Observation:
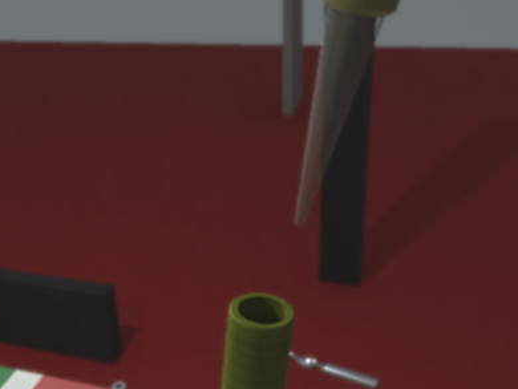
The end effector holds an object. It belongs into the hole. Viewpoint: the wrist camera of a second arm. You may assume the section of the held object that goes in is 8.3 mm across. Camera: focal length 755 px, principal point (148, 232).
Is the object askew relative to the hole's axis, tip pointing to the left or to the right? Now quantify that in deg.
6 degrees left
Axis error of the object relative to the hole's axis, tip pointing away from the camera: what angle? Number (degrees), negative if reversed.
-3
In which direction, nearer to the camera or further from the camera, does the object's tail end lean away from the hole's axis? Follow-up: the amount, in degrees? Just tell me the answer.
3 degrees further
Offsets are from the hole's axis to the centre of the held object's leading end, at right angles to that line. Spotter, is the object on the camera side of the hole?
No
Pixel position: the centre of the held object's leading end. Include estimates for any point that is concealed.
(299, 224)
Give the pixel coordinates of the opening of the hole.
(262, 309)
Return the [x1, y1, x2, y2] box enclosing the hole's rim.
[237, 296, 287, 324]
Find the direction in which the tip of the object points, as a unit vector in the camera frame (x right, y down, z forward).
[-0.14, 0.88, 0.46]
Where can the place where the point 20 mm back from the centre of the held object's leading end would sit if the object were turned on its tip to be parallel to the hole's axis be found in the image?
(315, 110)
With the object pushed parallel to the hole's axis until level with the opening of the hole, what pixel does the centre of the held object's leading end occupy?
(287, 308)
